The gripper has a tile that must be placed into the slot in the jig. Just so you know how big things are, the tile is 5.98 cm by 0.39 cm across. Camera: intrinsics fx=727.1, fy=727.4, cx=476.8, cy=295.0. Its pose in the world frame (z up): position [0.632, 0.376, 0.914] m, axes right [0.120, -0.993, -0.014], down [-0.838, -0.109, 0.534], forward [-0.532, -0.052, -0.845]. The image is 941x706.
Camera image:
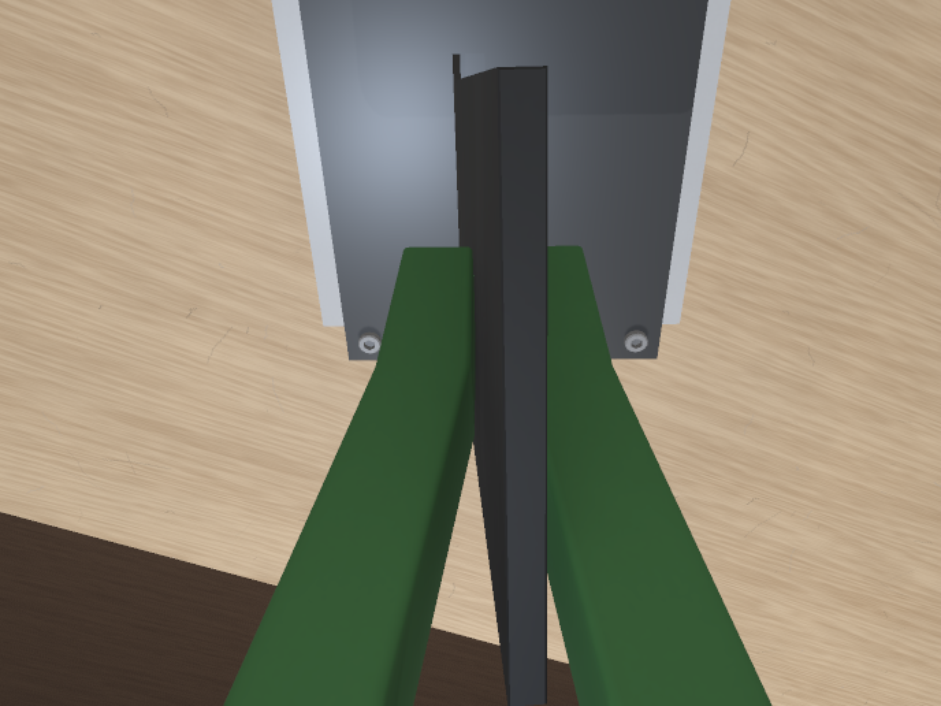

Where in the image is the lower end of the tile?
[470, 239]
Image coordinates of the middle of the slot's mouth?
[472, 209]
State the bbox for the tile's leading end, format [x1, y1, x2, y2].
[455, 79, 484, 382]
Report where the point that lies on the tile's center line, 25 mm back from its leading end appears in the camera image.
[479, 270]
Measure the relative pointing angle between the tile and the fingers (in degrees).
36.9
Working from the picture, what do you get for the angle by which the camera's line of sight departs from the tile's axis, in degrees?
11.9
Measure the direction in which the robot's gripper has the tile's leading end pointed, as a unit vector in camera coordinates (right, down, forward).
[-0.07, -0.27, 0.96]
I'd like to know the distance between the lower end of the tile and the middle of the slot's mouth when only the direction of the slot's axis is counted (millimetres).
8.7
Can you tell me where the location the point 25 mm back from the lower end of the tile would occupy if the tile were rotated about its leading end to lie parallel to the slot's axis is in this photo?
[467, 310]
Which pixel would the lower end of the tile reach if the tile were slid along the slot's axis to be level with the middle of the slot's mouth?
[471, 220]
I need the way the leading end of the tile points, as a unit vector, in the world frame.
[-0.29, 0.05, -0.96]
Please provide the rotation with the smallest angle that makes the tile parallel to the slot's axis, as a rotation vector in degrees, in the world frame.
[-3, -17, 0]
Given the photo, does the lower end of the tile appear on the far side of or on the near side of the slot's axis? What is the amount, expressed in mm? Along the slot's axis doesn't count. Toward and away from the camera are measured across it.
2.5 mm to the far side
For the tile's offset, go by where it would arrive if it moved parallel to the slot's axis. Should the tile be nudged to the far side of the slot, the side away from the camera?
No
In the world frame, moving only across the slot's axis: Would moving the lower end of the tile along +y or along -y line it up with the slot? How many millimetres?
0.2 mm +y
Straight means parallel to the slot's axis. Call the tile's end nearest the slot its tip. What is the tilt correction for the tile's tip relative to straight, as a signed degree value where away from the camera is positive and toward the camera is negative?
-16.7°
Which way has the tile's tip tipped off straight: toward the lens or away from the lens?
Away from the lens, by 16.7°.
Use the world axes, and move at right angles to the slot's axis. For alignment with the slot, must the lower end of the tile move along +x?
Yes
